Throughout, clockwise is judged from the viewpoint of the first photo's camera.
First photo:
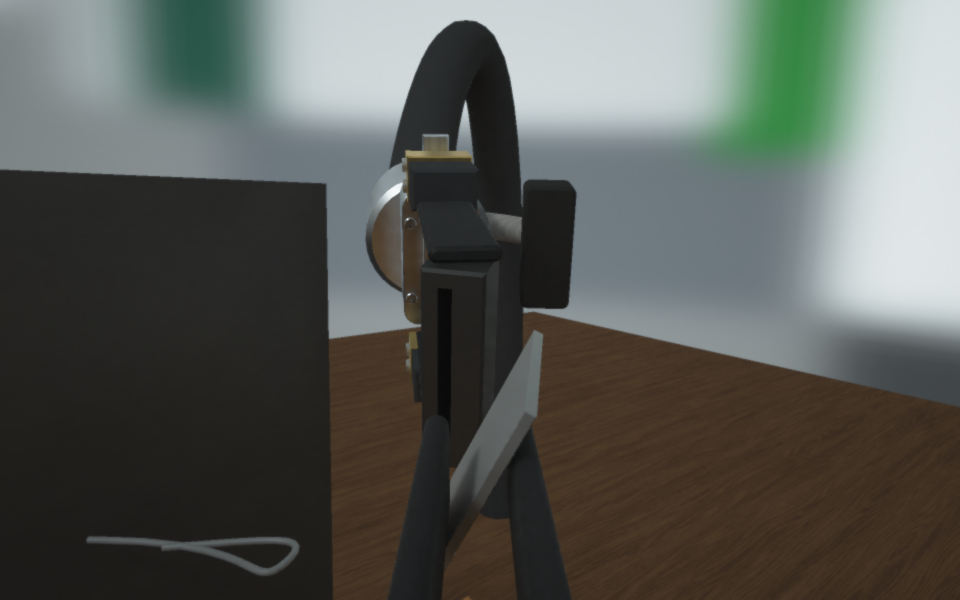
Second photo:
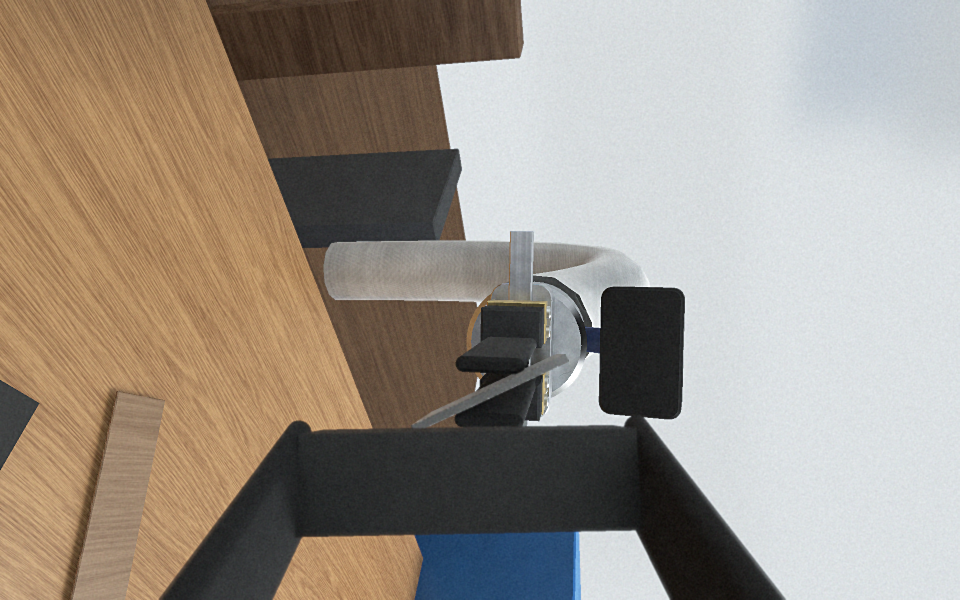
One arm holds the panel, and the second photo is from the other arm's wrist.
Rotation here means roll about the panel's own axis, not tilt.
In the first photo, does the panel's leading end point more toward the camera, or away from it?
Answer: away
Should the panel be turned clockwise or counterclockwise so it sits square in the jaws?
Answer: counterclockwise
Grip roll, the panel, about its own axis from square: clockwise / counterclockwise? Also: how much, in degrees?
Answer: 26° clockwise
